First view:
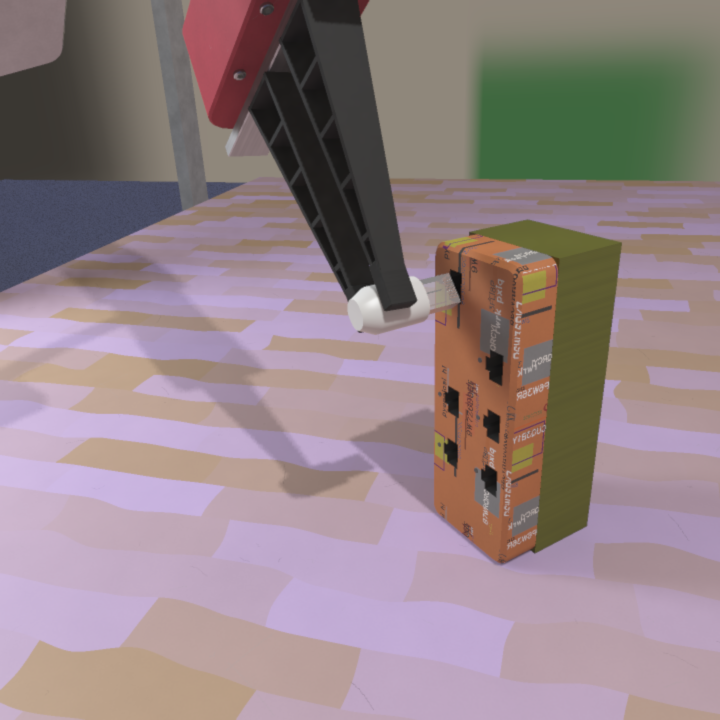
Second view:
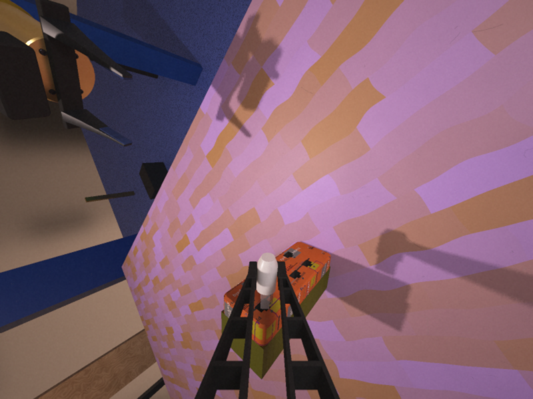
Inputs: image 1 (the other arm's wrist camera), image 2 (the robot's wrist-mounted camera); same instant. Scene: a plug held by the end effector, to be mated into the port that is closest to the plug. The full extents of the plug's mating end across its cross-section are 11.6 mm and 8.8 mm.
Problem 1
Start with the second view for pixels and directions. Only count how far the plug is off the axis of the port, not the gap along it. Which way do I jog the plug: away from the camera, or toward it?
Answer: toward
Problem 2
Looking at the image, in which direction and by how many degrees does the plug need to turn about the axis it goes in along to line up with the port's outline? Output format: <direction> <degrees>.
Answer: clockwise 39
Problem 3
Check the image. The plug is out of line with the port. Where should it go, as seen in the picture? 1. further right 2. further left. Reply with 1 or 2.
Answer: 2
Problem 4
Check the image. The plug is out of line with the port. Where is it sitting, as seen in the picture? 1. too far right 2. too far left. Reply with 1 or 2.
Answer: 1
